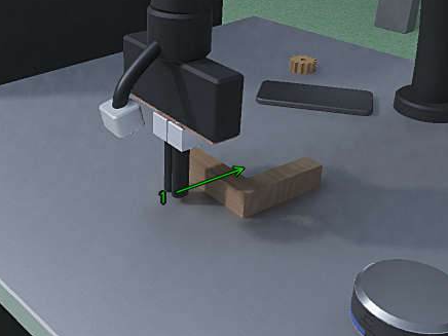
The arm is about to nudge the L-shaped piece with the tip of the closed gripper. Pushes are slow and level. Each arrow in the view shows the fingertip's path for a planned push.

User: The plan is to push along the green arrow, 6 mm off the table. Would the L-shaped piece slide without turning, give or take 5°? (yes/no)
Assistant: no
